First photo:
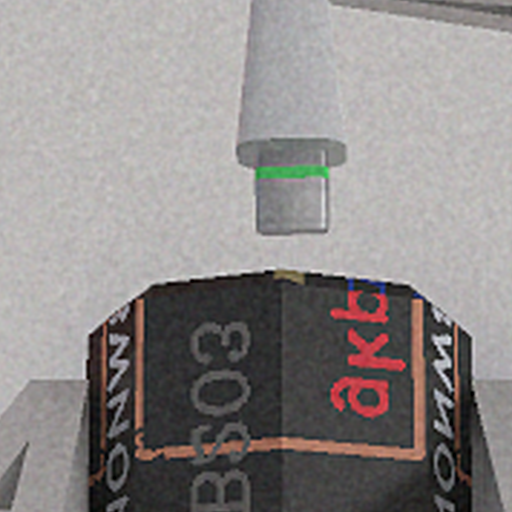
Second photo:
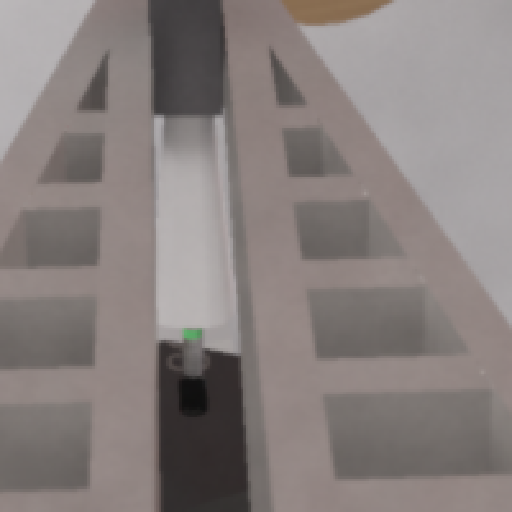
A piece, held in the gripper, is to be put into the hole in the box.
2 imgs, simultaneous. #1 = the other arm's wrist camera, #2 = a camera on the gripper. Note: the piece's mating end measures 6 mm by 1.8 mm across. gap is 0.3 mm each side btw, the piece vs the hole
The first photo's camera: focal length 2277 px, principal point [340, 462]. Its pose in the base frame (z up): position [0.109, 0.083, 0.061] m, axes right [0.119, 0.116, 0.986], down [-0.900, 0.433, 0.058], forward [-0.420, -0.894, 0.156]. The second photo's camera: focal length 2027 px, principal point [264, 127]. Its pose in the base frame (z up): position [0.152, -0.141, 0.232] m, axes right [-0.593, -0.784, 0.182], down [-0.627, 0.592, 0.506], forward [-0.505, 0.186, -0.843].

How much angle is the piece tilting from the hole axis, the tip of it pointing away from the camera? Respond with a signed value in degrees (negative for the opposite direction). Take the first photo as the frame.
0

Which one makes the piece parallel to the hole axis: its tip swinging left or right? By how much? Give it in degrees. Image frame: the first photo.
0°
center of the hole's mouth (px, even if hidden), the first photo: [228, 326]
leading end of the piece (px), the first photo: [292, 231]
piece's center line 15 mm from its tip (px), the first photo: [290, 55]
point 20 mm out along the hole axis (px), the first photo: [228, 88]
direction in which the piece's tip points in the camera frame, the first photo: [0.02, 0.98, -0.20]
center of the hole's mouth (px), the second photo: [193, 394]
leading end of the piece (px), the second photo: [193, 359]
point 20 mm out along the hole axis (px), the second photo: [189, 217]
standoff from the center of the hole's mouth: 8 mm
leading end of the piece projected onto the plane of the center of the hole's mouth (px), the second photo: [195, 427]
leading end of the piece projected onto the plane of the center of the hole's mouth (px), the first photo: [293, 326]
